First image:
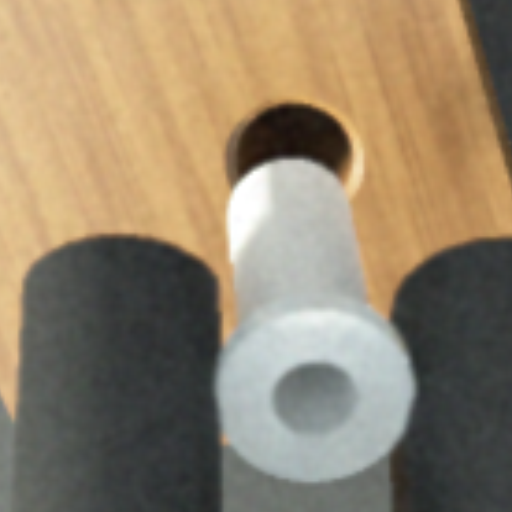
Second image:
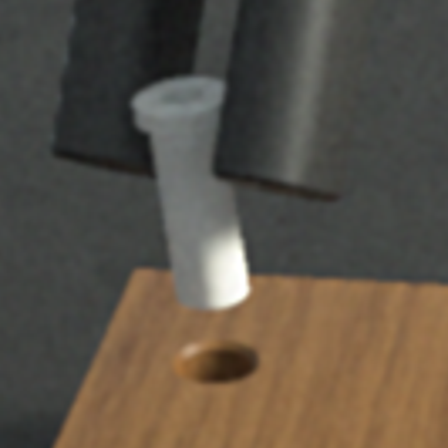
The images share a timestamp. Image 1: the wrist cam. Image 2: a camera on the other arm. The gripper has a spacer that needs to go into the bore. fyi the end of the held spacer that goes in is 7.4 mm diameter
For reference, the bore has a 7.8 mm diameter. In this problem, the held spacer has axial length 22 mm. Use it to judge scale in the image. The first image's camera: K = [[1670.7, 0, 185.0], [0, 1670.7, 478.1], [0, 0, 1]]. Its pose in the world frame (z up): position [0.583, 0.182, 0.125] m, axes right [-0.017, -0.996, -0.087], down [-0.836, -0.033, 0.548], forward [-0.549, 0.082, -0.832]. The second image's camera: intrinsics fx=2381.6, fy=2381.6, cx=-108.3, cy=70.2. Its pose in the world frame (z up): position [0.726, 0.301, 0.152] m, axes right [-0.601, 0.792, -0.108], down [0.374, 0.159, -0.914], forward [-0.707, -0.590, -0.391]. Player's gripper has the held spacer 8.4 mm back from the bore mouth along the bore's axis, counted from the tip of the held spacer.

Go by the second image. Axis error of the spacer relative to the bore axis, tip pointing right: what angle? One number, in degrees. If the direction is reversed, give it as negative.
4
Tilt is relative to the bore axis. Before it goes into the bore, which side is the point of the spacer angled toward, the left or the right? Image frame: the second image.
It's angled toward the right.
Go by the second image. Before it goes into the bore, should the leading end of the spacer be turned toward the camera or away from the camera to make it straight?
away
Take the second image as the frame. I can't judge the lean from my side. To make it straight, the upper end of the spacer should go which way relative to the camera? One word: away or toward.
toward
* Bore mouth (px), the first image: (294,163)
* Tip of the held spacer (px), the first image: (290,215)
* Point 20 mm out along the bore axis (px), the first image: (282,303)
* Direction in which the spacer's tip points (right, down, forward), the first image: [0.00, -0.55, 0.84]
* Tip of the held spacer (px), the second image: (211,292)
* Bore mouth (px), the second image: (216,362)
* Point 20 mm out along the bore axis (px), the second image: (205,192)
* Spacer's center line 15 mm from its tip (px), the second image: (192,161)
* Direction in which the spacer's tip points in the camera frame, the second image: [0.18, 0.92, 0.34]
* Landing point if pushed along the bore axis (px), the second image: (216,362)
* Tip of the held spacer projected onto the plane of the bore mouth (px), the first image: (294,162)
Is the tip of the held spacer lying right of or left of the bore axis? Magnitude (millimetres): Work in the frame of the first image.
0.0 mm
